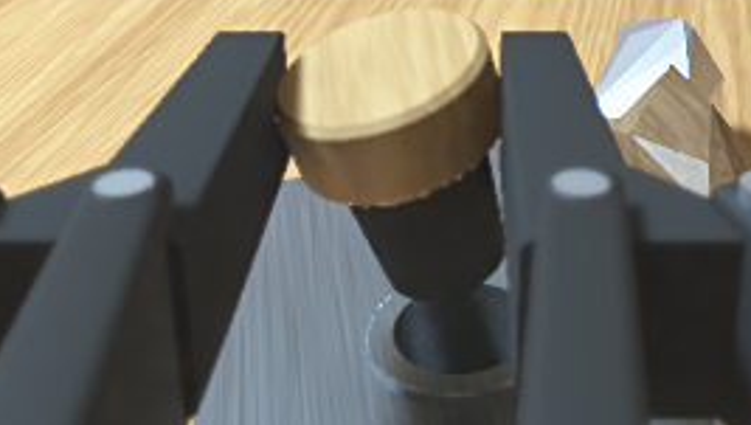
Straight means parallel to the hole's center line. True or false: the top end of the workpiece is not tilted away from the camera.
True
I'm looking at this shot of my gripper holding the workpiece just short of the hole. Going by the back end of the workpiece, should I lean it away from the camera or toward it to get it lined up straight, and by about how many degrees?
Away from the camera, 5°
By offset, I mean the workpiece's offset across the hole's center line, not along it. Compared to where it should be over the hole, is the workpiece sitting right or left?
left
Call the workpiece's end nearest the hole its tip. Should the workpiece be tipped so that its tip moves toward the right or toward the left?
Its tip should move toward the left.
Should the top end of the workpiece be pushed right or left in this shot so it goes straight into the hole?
Right.
